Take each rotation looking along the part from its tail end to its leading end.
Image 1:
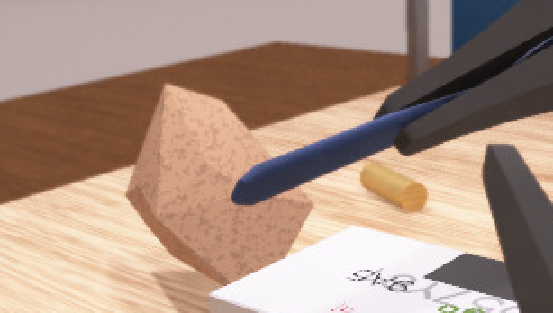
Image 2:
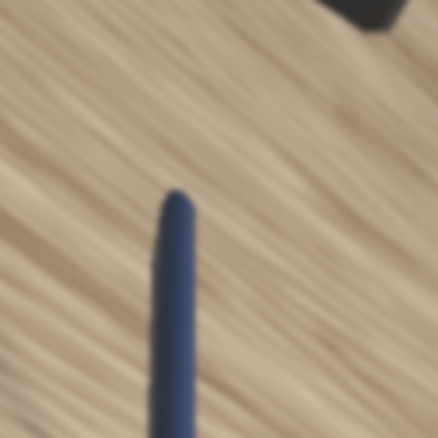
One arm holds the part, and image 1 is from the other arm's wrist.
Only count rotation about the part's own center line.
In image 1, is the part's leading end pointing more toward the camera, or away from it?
toward
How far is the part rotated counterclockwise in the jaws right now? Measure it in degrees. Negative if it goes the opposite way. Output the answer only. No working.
-7
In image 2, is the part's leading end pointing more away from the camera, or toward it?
away
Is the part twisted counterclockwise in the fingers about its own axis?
no
